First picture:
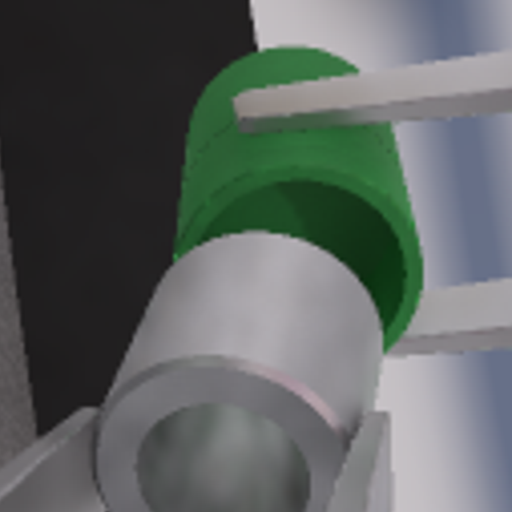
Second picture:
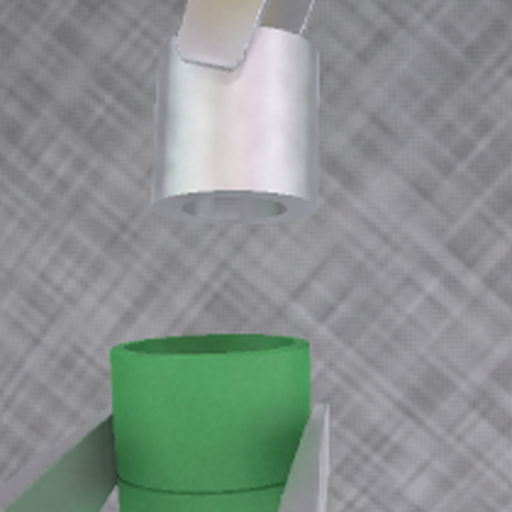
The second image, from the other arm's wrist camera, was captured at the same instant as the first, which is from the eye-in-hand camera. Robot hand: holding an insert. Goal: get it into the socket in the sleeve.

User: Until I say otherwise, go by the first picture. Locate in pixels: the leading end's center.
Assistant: [264, 340]
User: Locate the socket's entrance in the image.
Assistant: [298, 280]
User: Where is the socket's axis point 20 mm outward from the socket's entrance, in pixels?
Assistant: [304, 362]
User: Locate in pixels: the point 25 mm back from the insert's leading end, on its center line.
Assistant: [224, 473]
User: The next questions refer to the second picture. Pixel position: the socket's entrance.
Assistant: [209, 343]
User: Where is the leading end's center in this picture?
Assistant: [234, 209]
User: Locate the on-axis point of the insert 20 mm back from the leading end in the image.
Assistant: [237, 87]
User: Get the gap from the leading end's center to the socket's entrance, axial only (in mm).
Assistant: 20.4 mm
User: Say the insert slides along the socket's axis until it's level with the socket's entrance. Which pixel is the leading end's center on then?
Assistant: [236, 340]
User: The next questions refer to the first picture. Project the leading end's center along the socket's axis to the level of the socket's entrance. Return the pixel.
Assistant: [262, 257]
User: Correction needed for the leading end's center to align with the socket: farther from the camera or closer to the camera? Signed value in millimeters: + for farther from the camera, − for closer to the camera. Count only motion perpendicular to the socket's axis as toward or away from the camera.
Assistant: 3.2
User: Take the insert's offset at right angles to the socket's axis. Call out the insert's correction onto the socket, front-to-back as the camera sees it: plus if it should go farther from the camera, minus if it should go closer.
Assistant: +3.2 mm
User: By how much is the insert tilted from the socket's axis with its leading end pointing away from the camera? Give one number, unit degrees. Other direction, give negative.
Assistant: -0.5
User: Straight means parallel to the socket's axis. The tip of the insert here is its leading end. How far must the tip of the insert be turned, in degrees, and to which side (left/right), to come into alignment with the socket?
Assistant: 9.4 degrees, left
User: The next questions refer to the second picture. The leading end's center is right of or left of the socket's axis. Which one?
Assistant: Right
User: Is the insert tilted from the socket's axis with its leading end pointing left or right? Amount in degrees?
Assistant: Left, 1.5°
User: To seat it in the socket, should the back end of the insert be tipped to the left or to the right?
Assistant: left
